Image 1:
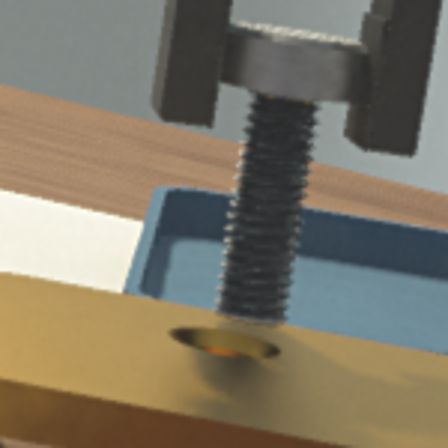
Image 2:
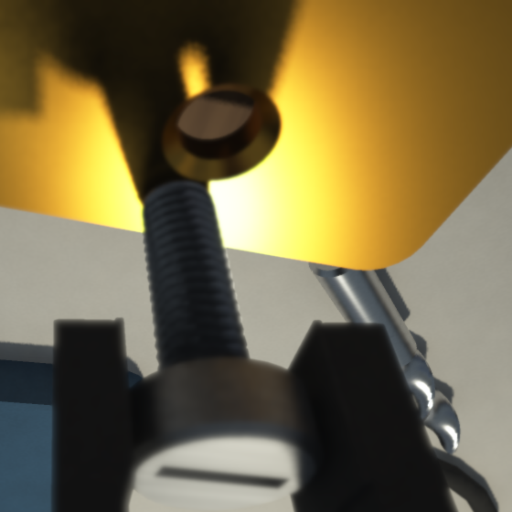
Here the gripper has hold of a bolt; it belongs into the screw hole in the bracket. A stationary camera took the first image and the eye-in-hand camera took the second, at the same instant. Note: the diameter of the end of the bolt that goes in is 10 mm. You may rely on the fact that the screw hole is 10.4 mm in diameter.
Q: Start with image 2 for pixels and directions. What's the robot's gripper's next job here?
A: Tilt the bolt's rear end 3° to the near side, pivoting on its tip. Move the bolt 0.72 cm right and 0.85 cm to the near side. Then guide it straight in.
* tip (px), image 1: (250, 318)
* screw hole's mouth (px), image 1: (224, 342)
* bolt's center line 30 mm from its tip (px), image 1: (287, 88)
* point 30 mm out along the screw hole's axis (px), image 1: (265, 106)
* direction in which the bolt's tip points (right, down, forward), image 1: [-0.15, 0.97, 0.17]
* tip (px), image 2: (177, 206)
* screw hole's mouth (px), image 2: (221, 136)
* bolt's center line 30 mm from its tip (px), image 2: (211, 410)
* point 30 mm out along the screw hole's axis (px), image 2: (275, 331)
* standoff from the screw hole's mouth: 0.13 cm
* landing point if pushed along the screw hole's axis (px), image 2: (176, 200)
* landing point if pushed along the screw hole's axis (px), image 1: (248, 328)
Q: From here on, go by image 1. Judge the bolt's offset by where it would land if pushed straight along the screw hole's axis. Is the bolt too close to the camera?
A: No.
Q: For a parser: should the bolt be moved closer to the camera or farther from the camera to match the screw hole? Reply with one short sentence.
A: It should be moved closer to the camera.
